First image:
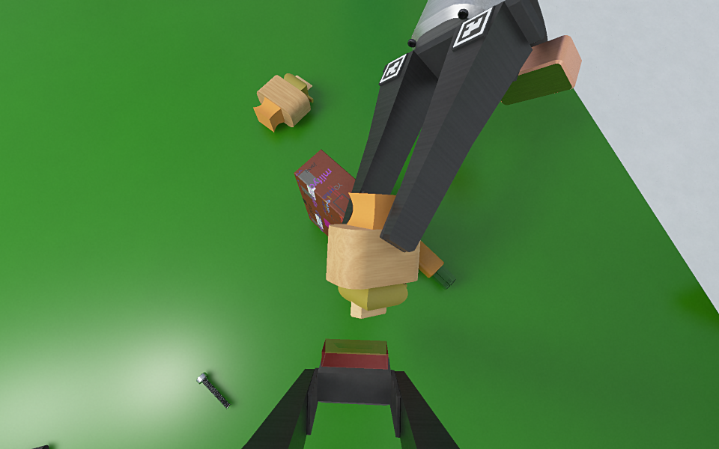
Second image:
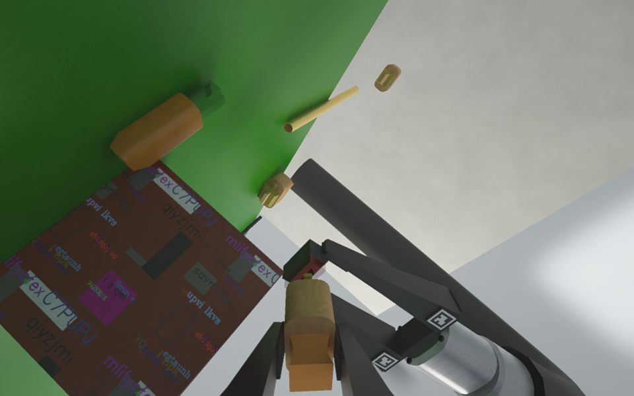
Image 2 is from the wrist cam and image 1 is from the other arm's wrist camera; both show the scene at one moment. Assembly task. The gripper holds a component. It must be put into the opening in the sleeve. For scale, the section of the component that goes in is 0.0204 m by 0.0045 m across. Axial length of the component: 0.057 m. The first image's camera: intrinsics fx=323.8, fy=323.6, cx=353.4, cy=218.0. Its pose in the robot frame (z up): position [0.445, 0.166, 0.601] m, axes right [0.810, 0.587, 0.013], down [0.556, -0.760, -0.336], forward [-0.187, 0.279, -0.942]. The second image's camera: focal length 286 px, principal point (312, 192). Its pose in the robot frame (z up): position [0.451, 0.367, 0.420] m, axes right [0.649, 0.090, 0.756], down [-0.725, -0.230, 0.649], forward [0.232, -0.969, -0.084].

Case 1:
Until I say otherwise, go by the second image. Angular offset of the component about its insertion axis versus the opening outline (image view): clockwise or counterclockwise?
counterclockwise

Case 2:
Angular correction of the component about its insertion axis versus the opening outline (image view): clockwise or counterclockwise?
clockwise

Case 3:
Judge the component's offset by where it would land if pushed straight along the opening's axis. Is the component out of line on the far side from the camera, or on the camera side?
On the camera side, 7.8 mm.

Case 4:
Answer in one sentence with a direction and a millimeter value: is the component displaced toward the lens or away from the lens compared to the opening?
It is displaced 7.8 mm toward the lens.

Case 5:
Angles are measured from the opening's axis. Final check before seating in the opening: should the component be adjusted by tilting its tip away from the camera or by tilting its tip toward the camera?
It should be adjusted by tilting its tip 2° toward the camera.

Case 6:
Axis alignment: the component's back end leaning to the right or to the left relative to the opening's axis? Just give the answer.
Right

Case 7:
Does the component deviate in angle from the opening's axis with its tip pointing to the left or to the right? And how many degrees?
Left, 2°

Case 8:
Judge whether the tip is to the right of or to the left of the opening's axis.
Right

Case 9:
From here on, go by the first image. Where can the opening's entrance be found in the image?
(355, 346)

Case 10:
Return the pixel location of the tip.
(370, 314)

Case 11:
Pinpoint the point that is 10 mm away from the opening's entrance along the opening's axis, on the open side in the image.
(355, 325)

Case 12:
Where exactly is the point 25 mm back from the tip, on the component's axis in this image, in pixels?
(374, 262)

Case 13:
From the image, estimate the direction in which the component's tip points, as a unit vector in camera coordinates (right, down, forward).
[-0.06, 1.00, 0.07]

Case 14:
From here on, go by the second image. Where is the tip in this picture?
(306, 286)

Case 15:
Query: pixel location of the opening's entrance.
(304, 279)

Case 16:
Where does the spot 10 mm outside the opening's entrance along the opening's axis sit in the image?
(304, 290)

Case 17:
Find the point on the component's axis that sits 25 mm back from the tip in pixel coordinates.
(308, 319)

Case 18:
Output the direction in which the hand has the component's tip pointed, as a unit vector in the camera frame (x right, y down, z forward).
[-0.05, -0.44, 0.90]

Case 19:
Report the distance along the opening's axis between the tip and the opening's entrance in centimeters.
1.38 cm

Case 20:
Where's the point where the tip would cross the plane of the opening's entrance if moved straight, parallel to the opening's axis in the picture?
(306, 270)

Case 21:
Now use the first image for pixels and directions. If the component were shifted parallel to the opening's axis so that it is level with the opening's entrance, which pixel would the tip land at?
(370, 342)

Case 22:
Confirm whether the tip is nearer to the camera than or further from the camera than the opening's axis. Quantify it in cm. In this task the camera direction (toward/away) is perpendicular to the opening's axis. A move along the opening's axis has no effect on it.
Further, 0.37 cm

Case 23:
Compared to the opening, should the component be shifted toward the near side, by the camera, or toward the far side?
Toward the near side, 3.7 mm.
